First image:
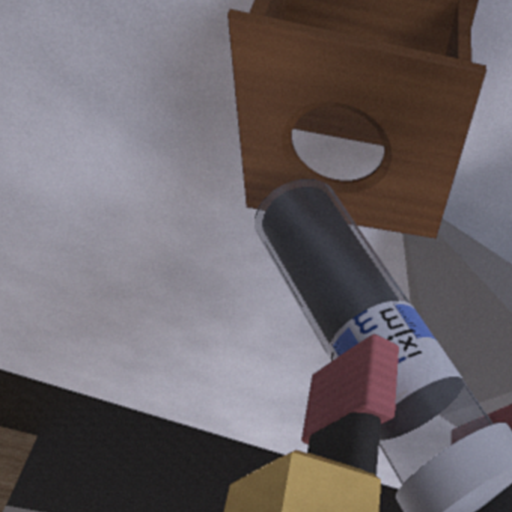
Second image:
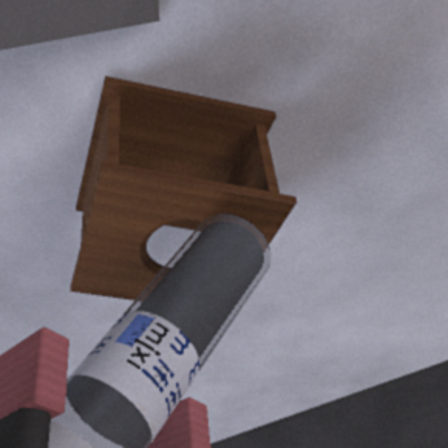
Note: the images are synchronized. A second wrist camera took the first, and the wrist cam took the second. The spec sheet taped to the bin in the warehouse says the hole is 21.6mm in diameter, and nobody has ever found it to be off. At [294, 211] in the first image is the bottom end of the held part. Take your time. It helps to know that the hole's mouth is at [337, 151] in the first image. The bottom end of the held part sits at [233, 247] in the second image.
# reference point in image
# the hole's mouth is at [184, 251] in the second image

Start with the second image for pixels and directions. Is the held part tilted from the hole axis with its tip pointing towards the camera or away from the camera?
Away

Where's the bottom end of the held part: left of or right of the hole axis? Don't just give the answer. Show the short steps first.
Tip at [233, 247], hole at [184, 251]
Gap along the axis ≈ 8.4 mm
Pushed straight in, it lands at [230, 223]
Its miss has a component of 48.5 px right
Scale that way ≈ 3.71 px/mm
Offset = 48.5 / 3.71 = 13.1 mm
So: Right

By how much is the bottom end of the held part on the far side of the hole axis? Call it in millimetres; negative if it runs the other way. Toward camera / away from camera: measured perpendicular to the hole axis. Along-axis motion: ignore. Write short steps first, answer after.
The second image: tip at [233, 247], hole at [184, 251]
The first image: tip at [294, 211], hole at [337, 151]
Let g be the gap along the axis, d the offset away from the second image's camera, and s the offset to the right in the second image
s ≈ 13.1 mm
In the second image it looks 0.2 mm out along the axis: 0.75 g + 0.66 d - 0.04 s = 0.2
In the first image it looks 16.1 mm out along the axis: 0.63 g - 0.68 d + 0.38 s = 16.1
Solving: g = 8.5 mm, d = -8.5 mm
So: -8.5

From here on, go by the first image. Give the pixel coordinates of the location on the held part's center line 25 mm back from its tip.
[341, 285]

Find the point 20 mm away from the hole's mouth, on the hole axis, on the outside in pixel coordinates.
[326, 211]

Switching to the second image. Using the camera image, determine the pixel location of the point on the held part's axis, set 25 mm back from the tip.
[187, 307]

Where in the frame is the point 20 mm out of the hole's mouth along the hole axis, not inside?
[189, 308]

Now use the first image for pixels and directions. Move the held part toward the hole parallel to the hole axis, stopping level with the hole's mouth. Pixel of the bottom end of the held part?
[300, 187]
